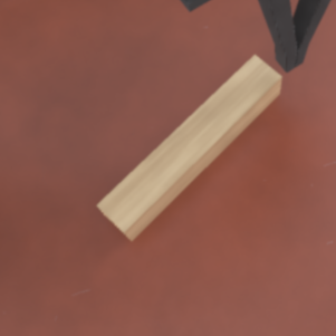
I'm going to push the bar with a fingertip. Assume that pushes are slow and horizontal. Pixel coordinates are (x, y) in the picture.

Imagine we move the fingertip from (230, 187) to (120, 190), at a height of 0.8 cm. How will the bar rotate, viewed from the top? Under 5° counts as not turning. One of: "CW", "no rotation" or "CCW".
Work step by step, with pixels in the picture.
In the picture, it goes mostly left.
The center of mass is at (195, 145).
The push's line passes below the center of mass.
Pushing left, below the center of mass, turns it clockwise.
Answer: CW
